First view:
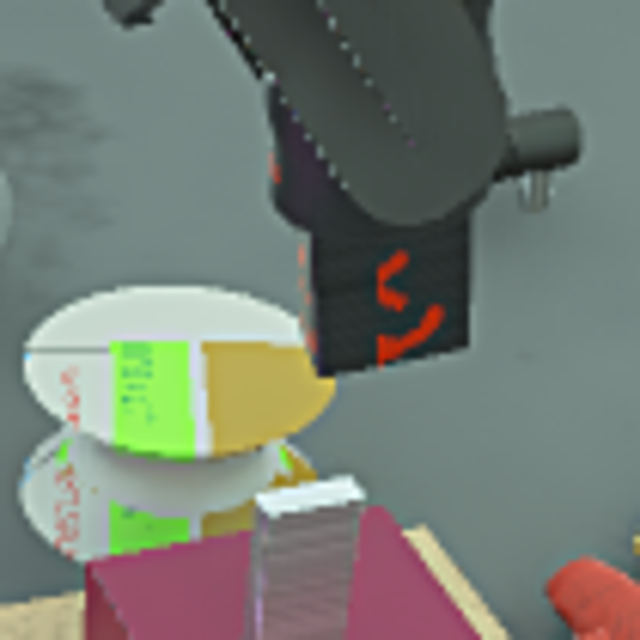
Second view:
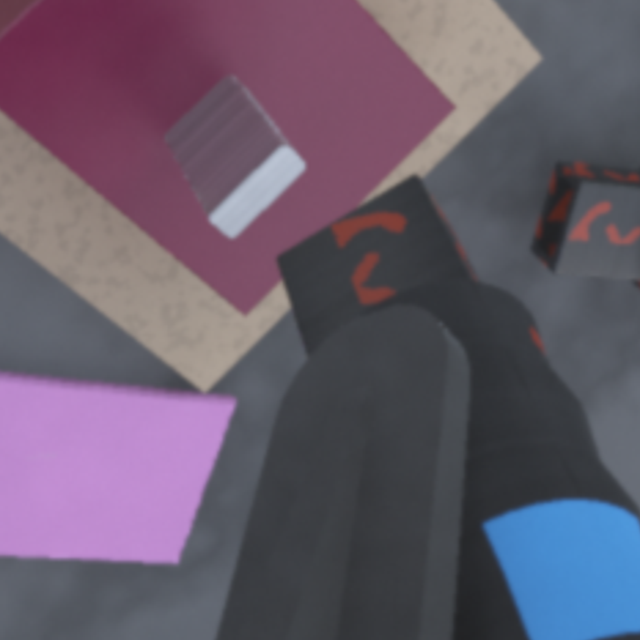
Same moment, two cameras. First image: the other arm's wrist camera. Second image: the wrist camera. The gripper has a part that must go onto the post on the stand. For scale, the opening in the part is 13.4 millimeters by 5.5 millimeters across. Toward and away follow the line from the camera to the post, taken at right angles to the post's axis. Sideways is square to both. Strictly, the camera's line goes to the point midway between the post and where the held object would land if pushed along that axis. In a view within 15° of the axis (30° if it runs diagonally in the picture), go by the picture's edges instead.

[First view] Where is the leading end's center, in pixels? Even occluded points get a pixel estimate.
[384, 339]
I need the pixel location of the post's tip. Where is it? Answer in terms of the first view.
[309, 496]
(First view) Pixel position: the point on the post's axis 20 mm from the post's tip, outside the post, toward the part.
[326, 345]
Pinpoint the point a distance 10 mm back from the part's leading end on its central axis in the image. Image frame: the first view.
[382, 265]
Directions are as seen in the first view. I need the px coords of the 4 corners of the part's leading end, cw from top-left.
[298, 329], [448, 299], [471, 350], [317, 382]
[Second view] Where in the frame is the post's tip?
[258, 191]
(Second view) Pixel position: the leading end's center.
[364, 241]
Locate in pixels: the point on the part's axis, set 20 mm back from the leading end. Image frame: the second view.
[419, 372]
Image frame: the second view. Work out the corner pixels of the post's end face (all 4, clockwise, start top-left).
[207, 217], [283, 143], [307, 166], [232, 239]
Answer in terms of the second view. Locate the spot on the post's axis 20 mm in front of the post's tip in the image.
[310, 270]
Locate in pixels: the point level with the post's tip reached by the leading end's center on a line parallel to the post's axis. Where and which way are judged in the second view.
[304, 163]
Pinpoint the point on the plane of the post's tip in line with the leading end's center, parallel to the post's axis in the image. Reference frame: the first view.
[363, 495]
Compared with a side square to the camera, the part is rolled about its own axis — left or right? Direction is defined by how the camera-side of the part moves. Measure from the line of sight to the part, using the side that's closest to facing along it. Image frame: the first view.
right
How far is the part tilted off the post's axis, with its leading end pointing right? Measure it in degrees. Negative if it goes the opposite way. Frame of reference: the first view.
+7
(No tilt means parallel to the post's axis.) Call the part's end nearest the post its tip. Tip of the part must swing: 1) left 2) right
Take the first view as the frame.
1
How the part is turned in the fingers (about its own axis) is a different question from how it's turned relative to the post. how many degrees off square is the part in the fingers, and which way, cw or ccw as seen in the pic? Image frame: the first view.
8° cw
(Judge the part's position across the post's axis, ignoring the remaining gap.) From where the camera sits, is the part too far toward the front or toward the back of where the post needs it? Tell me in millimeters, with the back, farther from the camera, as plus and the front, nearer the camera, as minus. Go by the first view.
+1.4 mm
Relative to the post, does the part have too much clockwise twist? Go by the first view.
Yes.
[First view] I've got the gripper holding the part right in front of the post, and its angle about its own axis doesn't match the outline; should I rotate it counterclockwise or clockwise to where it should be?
Rotate it 10° counterclockwise.
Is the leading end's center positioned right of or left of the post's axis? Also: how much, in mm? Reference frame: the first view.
right, 6.2 mm
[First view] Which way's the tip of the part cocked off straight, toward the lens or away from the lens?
Away
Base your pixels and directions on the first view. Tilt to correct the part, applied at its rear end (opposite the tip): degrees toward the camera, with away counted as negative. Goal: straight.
-8°
